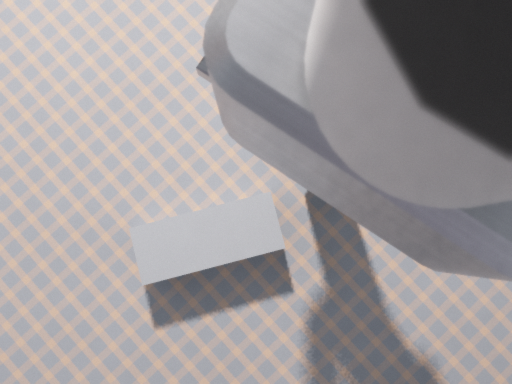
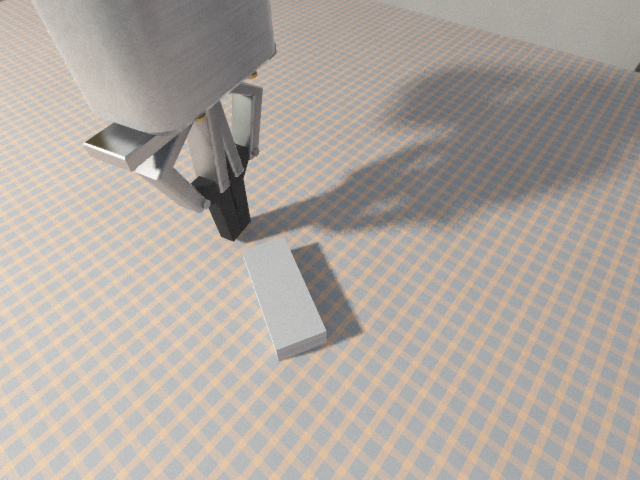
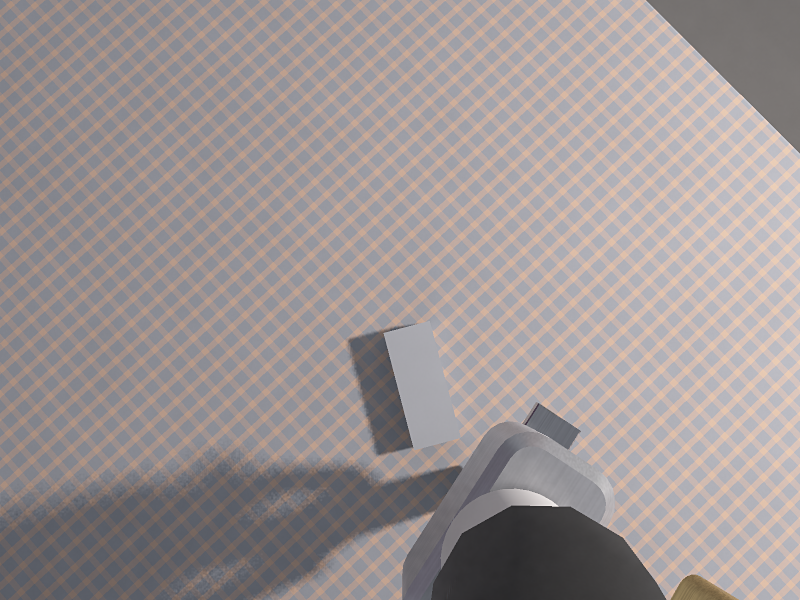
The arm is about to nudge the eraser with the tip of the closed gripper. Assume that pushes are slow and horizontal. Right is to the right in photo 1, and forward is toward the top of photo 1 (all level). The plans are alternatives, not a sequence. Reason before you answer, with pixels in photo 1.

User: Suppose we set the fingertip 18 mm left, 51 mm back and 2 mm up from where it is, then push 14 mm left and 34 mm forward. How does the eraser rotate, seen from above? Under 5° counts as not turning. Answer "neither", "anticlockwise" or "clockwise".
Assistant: Center of mass: (208, 238)
Path: (283, 306) to (249, 221)
Looking along the push, its line passes 18 mm right of the center of mass.
Pushing on the right turns it counterclockwise.
Answer: anticlockwise

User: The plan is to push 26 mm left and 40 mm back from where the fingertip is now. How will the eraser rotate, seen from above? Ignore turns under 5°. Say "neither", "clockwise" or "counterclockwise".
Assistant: Center of mass: (208, 238)
Path: (324, 182) to (261, 278)
Looking along the push, its line passes 27 mm left of the center of mass.
Pushing on the left turns it clockwise.
Answer: clockwise

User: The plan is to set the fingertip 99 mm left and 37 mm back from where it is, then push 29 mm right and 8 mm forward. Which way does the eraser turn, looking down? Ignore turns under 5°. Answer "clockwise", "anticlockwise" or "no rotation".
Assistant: Center of mass: (208, 238)
Path: (84, 273) to (155, 253)
The line of the push goes through the center of mass.
That leaves almost no lever to turn it.
Answer: no rotation

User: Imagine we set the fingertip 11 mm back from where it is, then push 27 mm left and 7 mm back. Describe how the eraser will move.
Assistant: Center of mass: (208, 238)
Path: (325, 209) to (259, 226)
The line of the push goes through the center of mass.
That leaves almost no lever to turn it.
Answer: It slides along with almost no turn.

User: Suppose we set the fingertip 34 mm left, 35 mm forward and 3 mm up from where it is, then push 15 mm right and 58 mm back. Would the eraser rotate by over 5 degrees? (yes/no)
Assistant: Center of mass: (208, 238)
Path: (242, 98) to (278, 235)
Looking along the push, its line passes 28 mm left of the center of mass.
Pushing on the left turns it clockwise.
Answer: yes

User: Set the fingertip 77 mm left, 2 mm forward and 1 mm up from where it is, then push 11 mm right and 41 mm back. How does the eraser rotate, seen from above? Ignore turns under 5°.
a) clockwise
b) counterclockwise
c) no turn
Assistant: Center of mass: (208, 238)
Path: (140, 177) to (163, 277)
Looking along the push, its line passes 22 mm right of the center of mass.
Pushing on the right turns it counterclockwise.
Answer: b

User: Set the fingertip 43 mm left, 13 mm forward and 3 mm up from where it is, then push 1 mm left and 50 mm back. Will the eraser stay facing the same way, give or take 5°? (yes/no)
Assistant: Center of mass: (208, 238)
Path: (221, 150) to (219, 272)
Looking along the push, its line passes 5 mm left of the center of mass.
Pushing on the left turns it clockwise.
Answer: no
